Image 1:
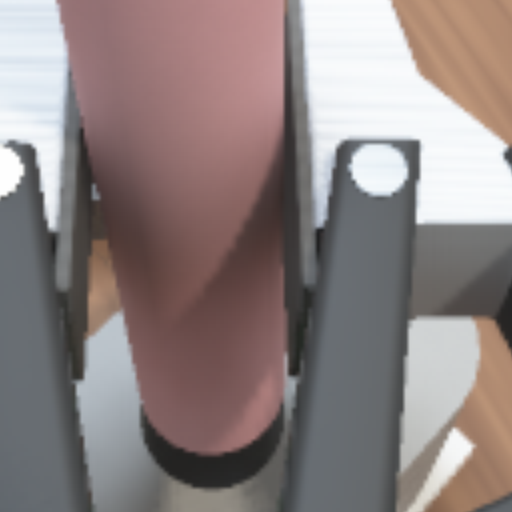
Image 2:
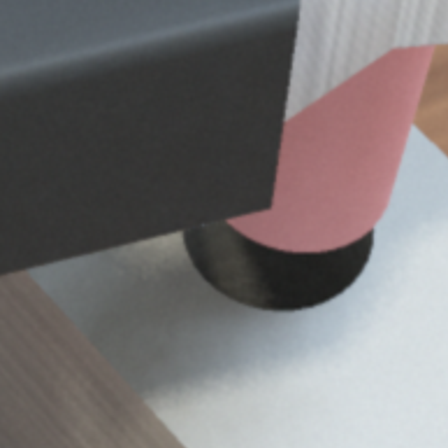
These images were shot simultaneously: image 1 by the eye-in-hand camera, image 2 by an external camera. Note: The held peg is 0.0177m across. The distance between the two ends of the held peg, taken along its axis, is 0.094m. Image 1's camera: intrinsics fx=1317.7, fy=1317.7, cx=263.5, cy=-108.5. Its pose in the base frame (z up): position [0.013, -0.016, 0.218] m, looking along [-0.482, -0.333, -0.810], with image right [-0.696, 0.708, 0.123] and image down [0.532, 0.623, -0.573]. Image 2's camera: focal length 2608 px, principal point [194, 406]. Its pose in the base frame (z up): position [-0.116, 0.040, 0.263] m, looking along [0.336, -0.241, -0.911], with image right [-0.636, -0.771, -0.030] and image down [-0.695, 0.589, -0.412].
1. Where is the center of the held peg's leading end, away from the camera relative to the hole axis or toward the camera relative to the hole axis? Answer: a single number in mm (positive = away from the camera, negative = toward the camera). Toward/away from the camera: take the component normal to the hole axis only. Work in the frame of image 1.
1
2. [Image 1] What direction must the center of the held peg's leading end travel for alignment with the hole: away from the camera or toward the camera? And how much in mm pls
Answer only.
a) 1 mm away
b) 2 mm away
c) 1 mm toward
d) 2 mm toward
c
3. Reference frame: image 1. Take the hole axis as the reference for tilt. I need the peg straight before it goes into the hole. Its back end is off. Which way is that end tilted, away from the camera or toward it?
Away from the camera.
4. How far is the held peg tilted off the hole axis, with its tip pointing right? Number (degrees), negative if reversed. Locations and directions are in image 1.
4
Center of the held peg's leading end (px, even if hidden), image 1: [213, 385]
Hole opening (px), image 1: [212, 412]
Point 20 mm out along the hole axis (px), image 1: [215, 354]
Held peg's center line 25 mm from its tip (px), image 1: [203, 292]
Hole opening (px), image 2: [278, 227]
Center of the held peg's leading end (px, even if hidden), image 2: [293, 184]
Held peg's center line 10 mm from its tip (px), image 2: [309, 117]
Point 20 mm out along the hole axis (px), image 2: [296, 105]
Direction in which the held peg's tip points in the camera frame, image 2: [-0.11, 0.52, 0.85]
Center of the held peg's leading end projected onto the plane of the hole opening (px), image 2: [287, 228]
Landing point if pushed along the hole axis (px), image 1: [212, 406]
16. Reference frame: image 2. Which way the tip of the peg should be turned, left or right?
It should be turned to the right.
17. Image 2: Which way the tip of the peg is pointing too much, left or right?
It points too much to the left.
